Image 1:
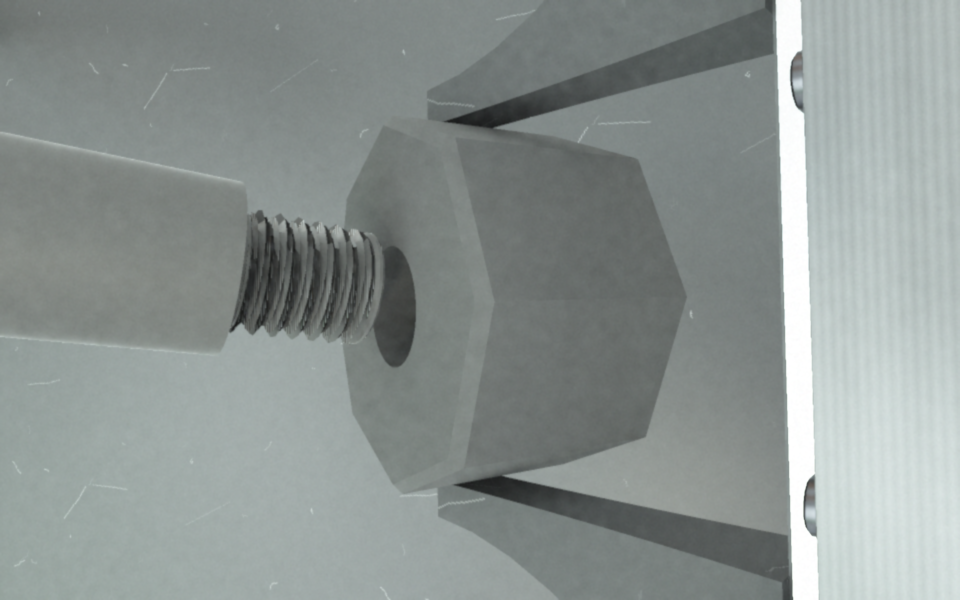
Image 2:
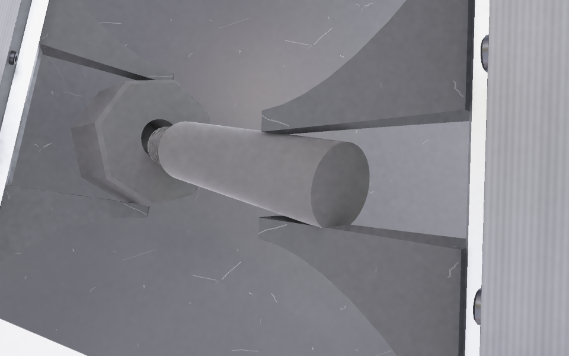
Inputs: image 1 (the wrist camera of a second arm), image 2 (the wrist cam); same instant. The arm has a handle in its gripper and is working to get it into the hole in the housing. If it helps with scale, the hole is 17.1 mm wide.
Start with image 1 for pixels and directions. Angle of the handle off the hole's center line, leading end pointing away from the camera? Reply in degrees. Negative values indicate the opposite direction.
2
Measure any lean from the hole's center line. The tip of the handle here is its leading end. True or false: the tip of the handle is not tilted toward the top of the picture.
True
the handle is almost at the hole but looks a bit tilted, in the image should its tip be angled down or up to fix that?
its tip should be angled up.
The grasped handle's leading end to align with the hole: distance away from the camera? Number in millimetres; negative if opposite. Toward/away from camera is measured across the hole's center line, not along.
-0.5
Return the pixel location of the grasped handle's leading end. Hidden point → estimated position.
[363, 288]
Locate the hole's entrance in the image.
[391, 306]
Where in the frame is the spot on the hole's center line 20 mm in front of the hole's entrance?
[241, 311]
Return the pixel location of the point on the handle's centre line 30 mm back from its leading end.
[114, 251]
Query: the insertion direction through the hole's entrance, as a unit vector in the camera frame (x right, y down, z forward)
[0.88, -0.02, 0.48]
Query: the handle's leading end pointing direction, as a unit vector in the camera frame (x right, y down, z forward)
[0.85, 0.13, 0.50]
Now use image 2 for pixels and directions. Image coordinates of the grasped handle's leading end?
[165, 146]
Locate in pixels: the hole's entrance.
[161, 139]
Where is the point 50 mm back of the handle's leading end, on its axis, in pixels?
[235, 162]
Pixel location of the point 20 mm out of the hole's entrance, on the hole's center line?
[187, 137]
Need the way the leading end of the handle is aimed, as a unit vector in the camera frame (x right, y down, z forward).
[-0.66, -0.16, 0.73]
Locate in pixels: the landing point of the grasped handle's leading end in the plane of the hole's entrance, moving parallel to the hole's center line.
[161, 146]
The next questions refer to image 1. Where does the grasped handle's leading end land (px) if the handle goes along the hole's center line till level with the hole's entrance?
[390, 288]
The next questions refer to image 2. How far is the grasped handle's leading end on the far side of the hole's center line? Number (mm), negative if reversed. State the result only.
-0.5
